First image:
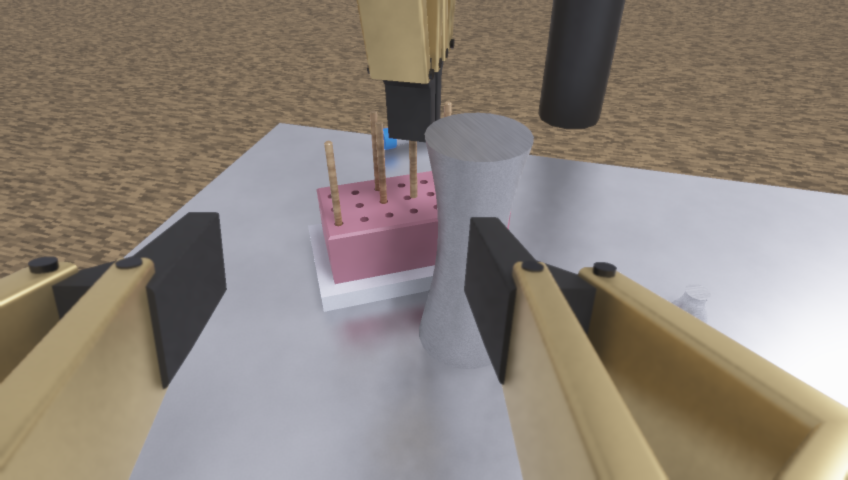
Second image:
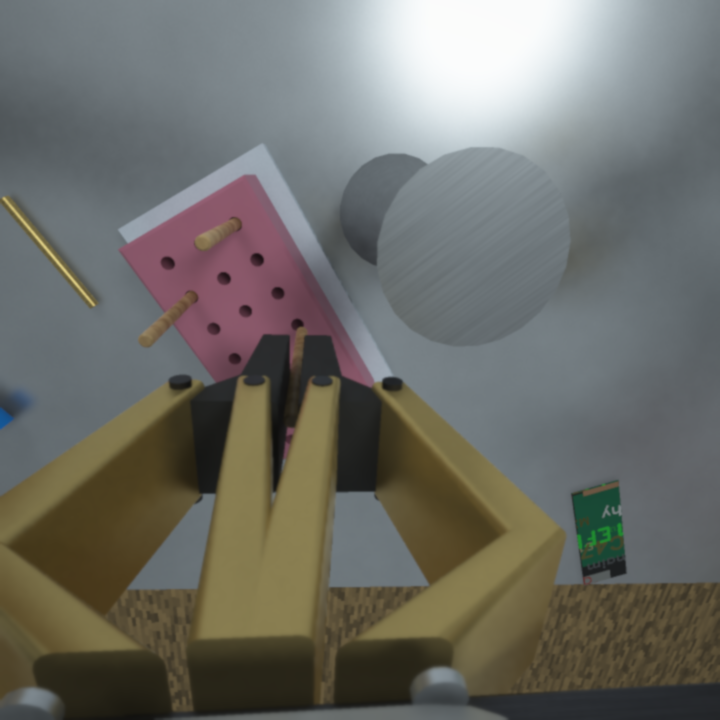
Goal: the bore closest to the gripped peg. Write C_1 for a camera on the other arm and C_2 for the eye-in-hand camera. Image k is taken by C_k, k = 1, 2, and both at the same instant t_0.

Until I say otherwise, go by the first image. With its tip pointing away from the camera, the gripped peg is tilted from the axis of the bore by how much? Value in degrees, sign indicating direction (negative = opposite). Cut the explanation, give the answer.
0.0
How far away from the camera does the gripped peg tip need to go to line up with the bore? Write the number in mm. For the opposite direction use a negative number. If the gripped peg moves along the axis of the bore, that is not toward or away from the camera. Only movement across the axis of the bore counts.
2.4
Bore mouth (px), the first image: [413, 211]
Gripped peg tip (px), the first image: [413, 197]
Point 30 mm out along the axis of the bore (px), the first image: [412, 167]
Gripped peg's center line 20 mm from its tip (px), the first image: [413, 166]
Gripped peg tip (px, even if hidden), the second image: [302, 331]
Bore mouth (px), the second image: [297, 324]
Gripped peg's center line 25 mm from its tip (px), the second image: [299, 355]
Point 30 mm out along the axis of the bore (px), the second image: [293, 350]
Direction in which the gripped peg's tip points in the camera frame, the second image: [-0.08, -0.37, 0.93]
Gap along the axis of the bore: 11.6 mm
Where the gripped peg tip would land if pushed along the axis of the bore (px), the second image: [303, 322]
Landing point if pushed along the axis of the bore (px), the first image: [414, 213]
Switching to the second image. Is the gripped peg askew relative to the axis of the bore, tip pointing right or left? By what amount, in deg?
0.0°
